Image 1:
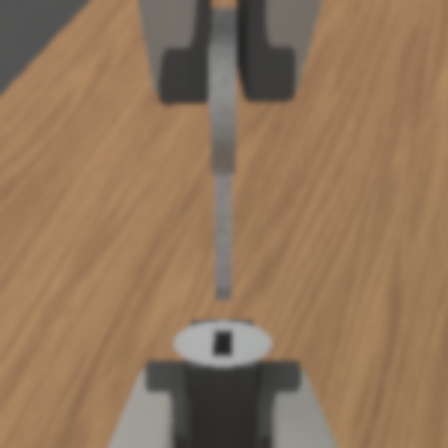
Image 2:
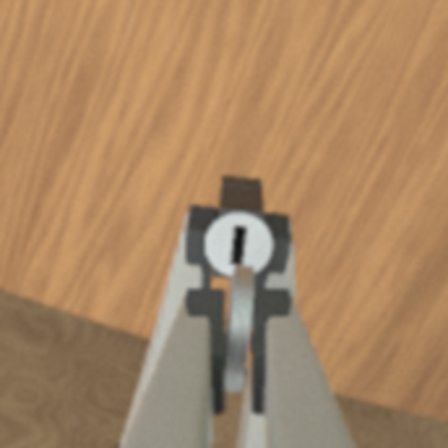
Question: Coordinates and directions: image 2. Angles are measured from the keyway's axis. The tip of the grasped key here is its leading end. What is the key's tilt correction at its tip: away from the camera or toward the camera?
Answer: The tip needs 4° toward the camera.
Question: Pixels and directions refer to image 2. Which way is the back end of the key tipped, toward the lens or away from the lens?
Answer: Toward the lens
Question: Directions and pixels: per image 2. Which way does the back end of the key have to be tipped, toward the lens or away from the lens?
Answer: Away from the lens
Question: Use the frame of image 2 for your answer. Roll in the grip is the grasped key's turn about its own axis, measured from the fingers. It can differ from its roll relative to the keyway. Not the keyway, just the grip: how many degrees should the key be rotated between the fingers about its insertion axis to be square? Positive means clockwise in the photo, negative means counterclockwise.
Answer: -6°
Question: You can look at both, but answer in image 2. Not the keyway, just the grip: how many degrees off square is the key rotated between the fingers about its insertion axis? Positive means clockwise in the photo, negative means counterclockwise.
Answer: 6°
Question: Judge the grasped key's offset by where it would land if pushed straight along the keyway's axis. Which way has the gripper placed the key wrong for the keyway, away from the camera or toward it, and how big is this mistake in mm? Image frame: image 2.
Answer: Away from the camera, 4.3 mm.
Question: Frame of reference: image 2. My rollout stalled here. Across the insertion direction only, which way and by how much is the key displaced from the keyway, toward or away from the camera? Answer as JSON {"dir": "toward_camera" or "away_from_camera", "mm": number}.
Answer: {"dir": "away_from_camera", "mm": 4.3}
